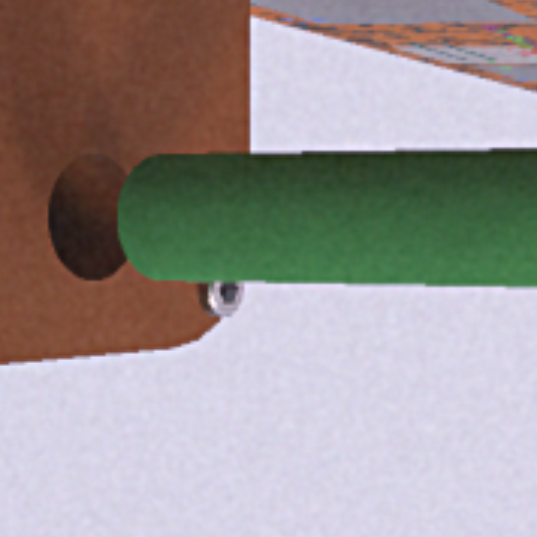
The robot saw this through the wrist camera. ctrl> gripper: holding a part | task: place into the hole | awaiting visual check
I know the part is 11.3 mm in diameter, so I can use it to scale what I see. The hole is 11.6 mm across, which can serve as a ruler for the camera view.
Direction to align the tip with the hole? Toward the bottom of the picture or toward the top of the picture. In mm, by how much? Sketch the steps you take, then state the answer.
Tip at (163,217), hole at (94,217)
Gap along the axis ≈ 7.7 mm
Pushed straight in, it lands at (94,217)
Its miss has a component of 0.1 px toward the top of the picture
Scale that way ≈ 11.02 px/mm
Offset = 0.1 / 11.02 = 0.0 mm
Final answer: 0.0 mm
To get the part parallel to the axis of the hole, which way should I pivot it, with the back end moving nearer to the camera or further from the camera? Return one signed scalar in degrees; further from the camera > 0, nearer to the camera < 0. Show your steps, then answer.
Tip at (163,217)
30 mm back along its center line: (445,217)
If it were straight, that would be at (452,217)
The difference has a component of 7.0 px nearer to the camera
At about 6.51 px/mm, that's 7.0 / 6.51 = 1.1 mm
Its back end leans asin(1.1 / 30) = 2° that way, so its tip points further from the camera
Final answer: 2
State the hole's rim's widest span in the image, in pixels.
127
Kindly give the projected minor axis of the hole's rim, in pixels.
90
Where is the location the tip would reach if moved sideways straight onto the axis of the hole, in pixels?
(163,217)
